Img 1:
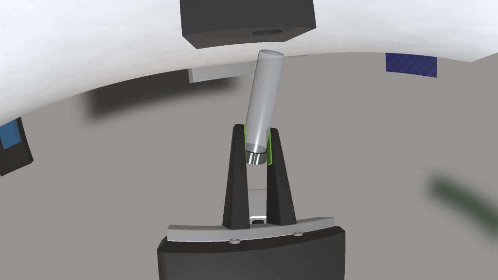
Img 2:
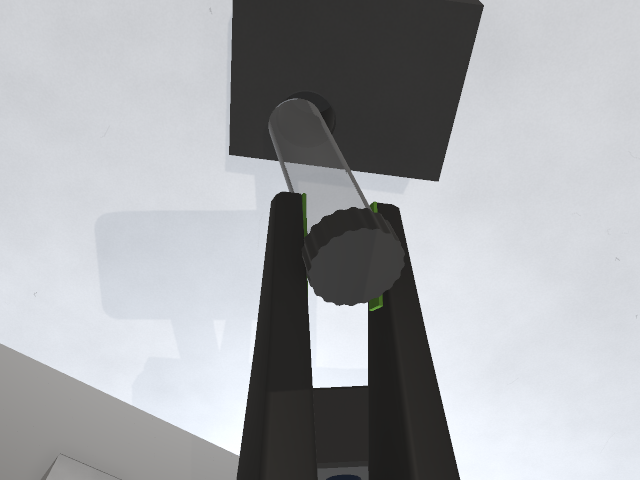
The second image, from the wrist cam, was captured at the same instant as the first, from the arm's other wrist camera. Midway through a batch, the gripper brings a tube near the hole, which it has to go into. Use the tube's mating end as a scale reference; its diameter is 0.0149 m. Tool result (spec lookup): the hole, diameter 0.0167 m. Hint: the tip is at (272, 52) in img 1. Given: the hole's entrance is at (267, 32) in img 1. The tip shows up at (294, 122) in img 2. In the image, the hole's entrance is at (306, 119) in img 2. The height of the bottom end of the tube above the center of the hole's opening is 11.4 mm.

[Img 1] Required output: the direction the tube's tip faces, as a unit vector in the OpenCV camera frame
[0.18, -0.94, -0.27]

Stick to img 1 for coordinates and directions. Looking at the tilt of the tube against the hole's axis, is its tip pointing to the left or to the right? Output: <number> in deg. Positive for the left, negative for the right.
-15

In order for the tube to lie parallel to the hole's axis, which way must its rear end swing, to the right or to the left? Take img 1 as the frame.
right

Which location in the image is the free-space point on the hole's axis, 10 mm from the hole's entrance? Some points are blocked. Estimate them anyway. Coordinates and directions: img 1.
(268, 50)

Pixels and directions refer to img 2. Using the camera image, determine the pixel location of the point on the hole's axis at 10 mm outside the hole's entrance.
(303, 132)

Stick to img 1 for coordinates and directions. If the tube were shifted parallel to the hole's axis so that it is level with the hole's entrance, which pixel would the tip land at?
(270, 33)

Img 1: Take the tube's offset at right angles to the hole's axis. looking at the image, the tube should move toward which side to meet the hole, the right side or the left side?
the left side

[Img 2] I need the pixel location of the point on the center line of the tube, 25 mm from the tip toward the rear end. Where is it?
(313, 166)

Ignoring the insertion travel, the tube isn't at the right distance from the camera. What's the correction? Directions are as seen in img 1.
Bring it closer to the camera.

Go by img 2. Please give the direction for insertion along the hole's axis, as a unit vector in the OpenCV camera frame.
[0.06, -0.54, 0.84]

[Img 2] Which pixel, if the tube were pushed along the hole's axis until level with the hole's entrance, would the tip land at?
(298, 108)

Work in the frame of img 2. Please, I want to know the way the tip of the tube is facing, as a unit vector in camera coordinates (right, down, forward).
[-0.22, -0.59, 0.78]

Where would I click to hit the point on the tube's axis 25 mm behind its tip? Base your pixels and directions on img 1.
(263, 95)

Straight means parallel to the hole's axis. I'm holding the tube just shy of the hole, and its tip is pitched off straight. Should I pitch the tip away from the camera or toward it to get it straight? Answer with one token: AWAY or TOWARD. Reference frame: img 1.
TOWARD

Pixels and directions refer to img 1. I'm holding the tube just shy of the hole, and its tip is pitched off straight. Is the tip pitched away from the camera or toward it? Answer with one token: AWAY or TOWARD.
AWAY
